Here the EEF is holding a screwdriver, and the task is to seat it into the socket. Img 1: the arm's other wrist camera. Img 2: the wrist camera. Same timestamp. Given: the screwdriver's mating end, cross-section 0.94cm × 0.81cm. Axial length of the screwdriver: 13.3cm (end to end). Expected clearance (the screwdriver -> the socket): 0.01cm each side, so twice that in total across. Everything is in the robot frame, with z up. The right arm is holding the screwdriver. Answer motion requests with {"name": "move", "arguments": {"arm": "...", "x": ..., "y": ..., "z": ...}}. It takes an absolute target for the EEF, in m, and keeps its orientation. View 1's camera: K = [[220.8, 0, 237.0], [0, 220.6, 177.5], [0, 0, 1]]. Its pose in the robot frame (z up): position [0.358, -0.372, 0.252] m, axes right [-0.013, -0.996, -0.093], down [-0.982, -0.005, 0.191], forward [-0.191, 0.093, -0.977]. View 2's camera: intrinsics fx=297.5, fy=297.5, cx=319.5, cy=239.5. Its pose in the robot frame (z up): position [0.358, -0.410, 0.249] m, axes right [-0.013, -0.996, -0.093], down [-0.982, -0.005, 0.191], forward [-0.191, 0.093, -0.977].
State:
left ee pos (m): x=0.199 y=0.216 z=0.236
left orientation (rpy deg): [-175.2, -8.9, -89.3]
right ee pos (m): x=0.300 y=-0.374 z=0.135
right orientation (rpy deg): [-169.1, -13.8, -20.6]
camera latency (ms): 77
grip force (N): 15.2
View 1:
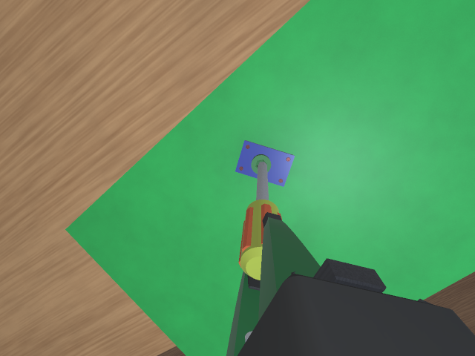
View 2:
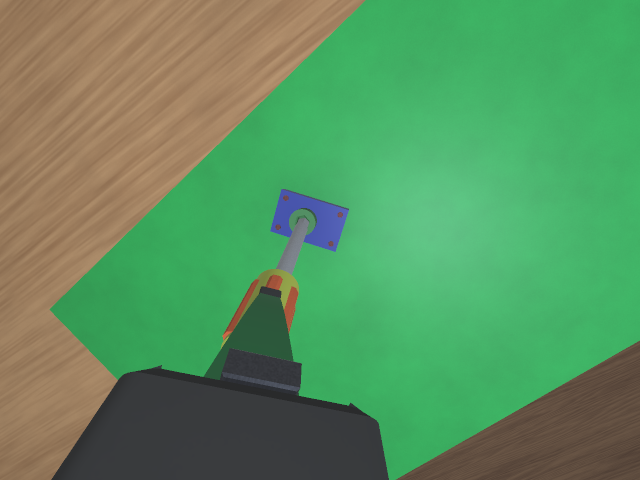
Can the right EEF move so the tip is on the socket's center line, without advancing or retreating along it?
{"name": "move", "arguments": {"arm": "right", "x": 0.300, "y": -0.373, "z": 0.135}}
